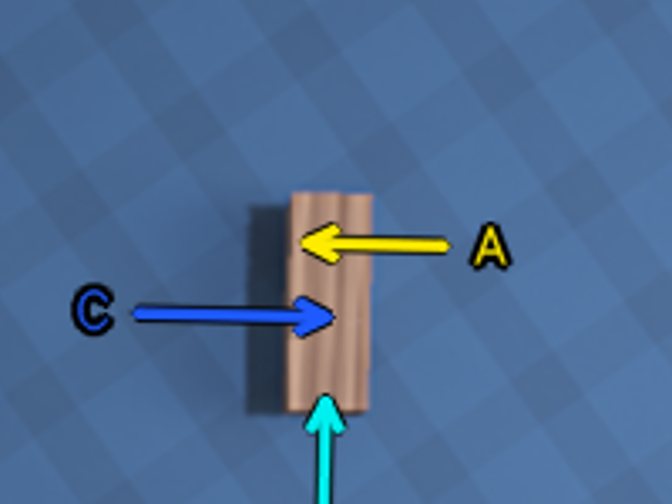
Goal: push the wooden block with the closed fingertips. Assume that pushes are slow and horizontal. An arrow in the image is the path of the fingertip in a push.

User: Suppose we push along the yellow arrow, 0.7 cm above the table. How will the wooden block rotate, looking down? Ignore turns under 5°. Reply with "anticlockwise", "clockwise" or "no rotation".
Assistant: anticlockwise
